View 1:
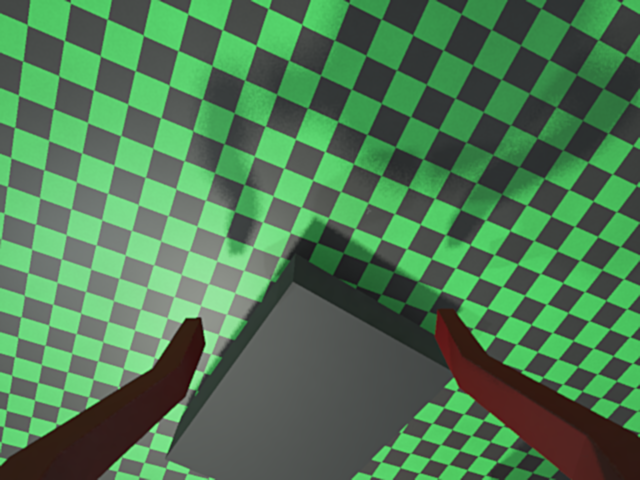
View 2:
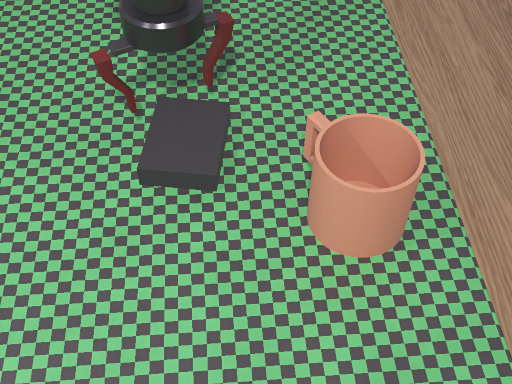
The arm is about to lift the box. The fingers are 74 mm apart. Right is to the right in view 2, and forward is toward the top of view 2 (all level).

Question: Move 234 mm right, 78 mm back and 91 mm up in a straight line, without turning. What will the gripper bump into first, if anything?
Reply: Nothing
